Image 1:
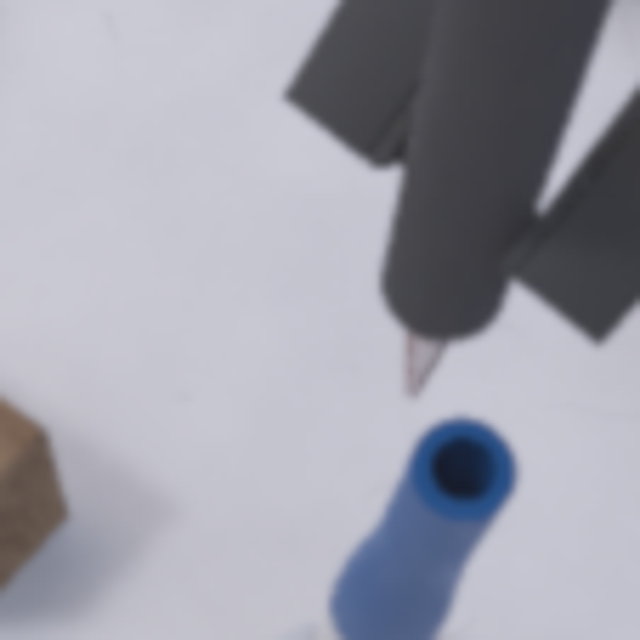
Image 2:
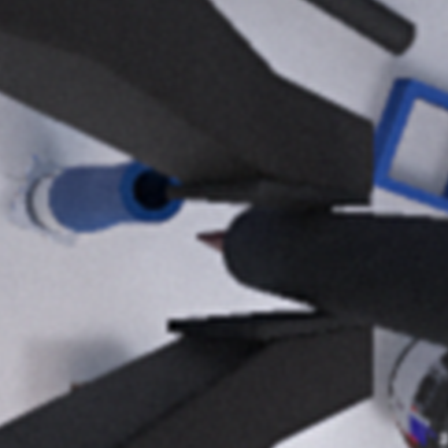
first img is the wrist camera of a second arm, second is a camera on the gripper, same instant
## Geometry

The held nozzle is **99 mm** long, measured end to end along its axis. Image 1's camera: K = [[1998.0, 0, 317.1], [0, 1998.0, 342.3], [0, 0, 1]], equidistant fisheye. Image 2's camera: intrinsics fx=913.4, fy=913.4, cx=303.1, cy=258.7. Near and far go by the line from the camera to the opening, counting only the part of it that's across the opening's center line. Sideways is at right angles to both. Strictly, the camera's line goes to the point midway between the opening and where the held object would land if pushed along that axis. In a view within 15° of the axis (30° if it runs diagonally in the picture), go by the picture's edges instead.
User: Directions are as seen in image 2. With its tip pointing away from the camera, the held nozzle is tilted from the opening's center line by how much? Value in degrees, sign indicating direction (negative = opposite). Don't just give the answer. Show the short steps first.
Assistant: Tip at (199, 236)
50 mm back along its center line: (327, 259)
If it were straight, that would be at (326, 241)
The difference has a component of 0.3 px further from the camera
At about 7.52 px/mm, that's 0.3 / 7.52 = 0.0 mm
Its back end leans asin(0.0 / 50) = 0° that way
Answer: 0
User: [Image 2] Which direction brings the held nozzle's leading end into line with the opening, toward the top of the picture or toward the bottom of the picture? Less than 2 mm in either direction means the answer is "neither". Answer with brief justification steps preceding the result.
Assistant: Tip at (199, 236), opening at (153, 190)
Gap along the axis ≈ 18.2 mm
Pushed straight in, it lands at (169, 235)
Its miss has a component of 46.1 px toward the bottom of the picture
Scale that way ≈ 5.35 px/mm
Offset = 46.1 / 5.35 = 8.6 mm
Answer: Up
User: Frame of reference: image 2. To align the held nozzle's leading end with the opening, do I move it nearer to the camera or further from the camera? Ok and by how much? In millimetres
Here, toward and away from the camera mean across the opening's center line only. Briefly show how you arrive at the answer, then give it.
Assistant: Image 2: tip at (199, 236), opening at (153, 190)
Image 1: tip at (412, 392), opening at (463, 469)
Let g be the gap along the axis, d the offset away from image 2's camera, and s the offset downward in image 2
s ≈ 8.6 mm
In image 2 it looks 6.5 mm out along the axis: 0.26 g + 0.96 d - 0.09 s = 6.5
In image 1 it looks 4.5 mm out along the axis: 0.34 g - 0.94 d + 0.1 s = 4.5
Solving: g = 18.1 mm, d = 2.7 mm
Answer: Nearer, 2.7 mm
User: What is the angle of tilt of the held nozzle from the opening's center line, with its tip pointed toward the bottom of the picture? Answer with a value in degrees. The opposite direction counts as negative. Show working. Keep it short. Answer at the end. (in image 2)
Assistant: Tip at (199, 236)
50 mm back along its center line: (327, 259)
If it were straight, that would be at (326, 241)
The difference has a component of 17.9 px toward the bottom of the picture
At about 8.32 px/mm, that's 17.9 / 8.32 = 2.2 mm
Its back end leans asin(2.2 / 50) = 3° that way, so its tip points toward the top of the picture
Answer: -3
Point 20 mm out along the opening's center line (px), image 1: (494, 413)
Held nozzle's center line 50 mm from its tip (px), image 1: (472, 182)
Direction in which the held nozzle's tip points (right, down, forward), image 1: [-0.06, 0.38, 0.92]
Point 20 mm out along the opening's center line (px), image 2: (184, 185)
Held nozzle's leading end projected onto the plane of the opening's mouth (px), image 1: (390, 444)
